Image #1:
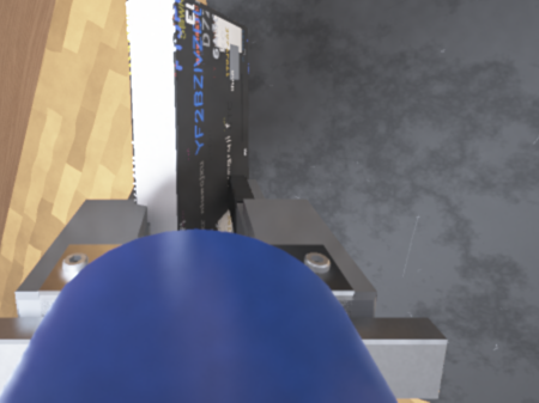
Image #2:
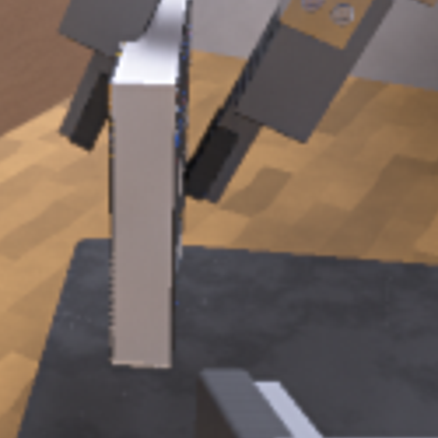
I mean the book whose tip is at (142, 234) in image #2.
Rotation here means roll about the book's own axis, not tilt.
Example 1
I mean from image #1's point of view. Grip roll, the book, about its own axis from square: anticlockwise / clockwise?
Clockwise

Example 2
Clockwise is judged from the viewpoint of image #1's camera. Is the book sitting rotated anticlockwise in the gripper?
No

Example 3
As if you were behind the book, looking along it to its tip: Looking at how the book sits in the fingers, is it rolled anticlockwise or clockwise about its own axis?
Clockwise
